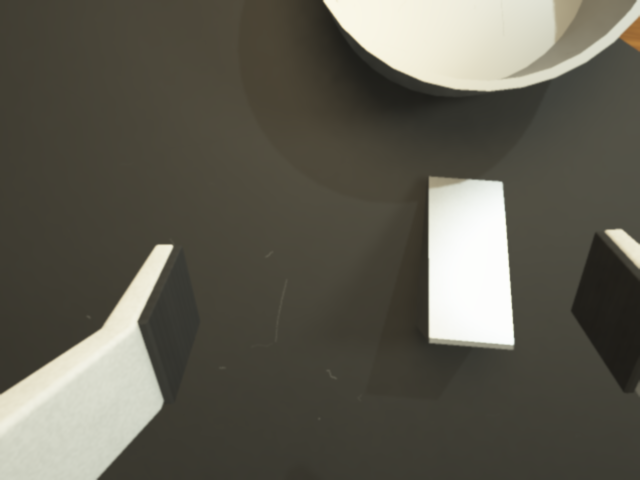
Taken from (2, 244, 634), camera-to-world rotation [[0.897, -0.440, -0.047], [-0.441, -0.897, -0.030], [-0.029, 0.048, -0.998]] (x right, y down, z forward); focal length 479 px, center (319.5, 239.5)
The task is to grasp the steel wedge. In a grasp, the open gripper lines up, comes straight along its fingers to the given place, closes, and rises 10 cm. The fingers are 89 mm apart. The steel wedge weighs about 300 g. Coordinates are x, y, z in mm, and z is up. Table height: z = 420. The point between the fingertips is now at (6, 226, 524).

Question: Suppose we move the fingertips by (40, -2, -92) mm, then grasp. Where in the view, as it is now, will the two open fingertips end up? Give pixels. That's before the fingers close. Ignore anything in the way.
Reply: (344, 216) and (559, 208)

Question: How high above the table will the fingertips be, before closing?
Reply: 12 mm

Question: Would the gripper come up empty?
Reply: No

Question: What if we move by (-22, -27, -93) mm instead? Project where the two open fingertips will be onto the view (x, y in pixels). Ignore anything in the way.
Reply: (239, 333) and (448, 327)

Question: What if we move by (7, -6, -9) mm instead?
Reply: (237, 288) and (599, 277)

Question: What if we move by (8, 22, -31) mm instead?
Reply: (213, 191) and (518, 180)
